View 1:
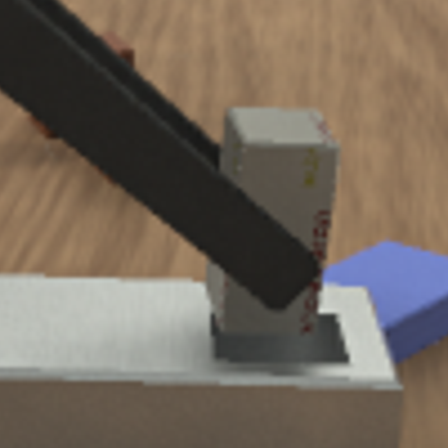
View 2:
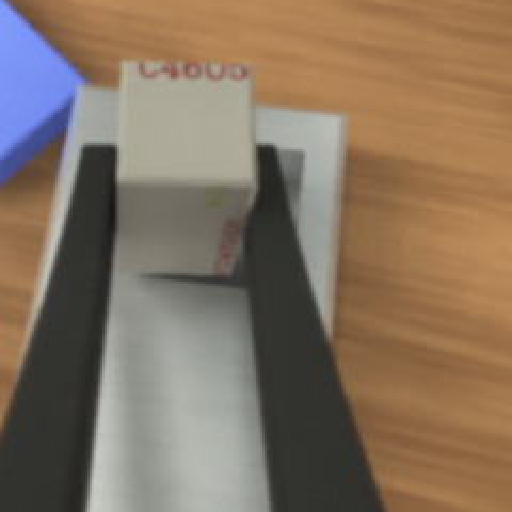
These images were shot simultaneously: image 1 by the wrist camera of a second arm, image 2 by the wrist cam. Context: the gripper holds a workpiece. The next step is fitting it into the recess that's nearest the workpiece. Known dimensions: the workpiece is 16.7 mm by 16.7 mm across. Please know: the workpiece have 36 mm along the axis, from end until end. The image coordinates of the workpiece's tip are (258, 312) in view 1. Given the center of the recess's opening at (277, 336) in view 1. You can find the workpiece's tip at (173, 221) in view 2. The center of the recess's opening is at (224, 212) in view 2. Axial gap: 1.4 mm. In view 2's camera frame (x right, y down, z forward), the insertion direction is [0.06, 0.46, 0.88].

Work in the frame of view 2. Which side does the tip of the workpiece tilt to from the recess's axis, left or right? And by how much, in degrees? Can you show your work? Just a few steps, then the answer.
Tip at (173, 221)
30 mm back along its center line: (185, 138)
If it were straight, that would be at (158, 149)
The difference has a component of 28.2 px right
At about 7.87 px/mm, that's 28.2 / 7.87 = 3.6 mm
Its tail end leans asin(3.6 / 30) = 7° that way, so its tip points left
Answer: Left, 7 degrees
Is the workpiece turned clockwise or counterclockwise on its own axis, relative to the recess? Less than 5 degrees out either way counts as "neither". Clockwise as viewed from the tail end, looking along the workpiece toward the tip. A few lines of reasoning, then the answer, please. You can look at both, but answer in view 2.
Across its tip, its midline runs from (123, 220) to (224, 223)
Matched to the recess, that would run from (123, 214) to (223, 229)
So it's rolled about 8° counterclockwise
Answer: Counterclockwise
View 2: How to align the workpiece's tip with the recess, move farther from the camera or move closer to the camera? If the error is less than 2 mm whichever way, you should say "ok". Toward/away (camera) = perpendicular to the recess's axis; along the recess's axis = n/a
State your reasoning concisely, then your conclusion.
View 2: tip at (173, 221), recess at (224, 212)
View 1: tip at (258, 312), recess at (277, 336)
Let g be the gap along the axis, d the offset away from view 2's camera, and s the offset to the right in view 2
s ≈ -7.9 mm
In view 2 it looks -1.0 mm out along the axis: 0.31 g + 0.95 d + 0.08 s = -1.0
In view 1 it looks 4.0 mm out along the axis: 0.93 g + 0.13 d - 0.35 s = 4.0
Solving: g = 1.4 mm, d = -0.9 mm
Answer: ok
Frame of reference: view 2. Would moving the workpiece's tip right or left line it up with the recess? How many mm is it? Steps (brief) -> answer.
Tip at (173, 221), recess at (224, 212)
Gap along the axis ≈ 1.4 mm
Pushed straight in, it lands at (174, 224)
Its miss has a component of 51.4 px left
Scale that way ≈ 6.49 px/mm
Offset = 51.4 / 6.49 = 7.9 mm
Answer: Right, 7.9 mm
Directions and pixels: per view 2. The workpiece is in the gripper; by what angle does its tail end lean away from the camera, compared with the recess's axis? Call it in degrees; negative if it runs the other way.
2
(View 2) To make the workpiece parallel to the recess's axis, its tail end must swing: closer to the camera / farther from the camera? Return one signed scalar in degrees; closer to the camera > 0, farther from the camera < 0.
2
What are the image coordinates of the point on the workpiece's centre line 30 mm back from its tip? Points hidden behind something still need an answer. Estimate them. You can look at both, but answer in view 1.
(279, 155)
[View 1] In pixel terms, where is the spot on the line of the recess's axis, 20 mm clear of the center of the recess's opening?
(283, 226)
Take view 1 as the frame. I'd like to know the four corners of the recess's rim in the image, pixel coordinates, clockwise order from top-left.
(209, 310), (337, 314), (351, 365), (213, 361)
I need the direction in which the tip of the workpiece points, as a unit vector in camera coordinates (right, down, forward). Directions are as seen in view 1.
[-0.11, 0.95, 0.29]
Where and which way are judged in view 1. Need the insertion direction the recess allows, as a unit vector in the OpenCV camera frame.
[-0.04, 0.98, 0.19]
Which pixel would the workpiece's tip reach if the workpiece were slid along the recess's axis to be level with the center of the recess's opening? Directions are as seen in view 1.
(257, 320)
